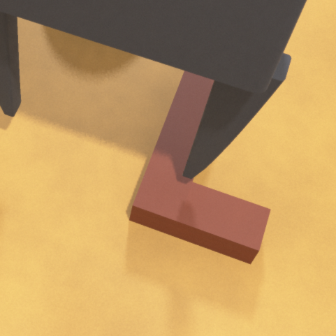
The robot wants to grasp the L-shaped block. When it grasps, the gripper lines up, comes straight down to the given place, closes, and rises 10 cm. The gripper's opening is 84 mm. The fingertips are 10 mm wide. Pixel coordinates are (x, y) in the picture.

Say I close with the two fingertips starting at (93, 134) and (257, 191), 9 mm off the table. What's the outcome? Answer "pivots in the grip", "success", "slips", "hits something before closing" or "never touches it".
success
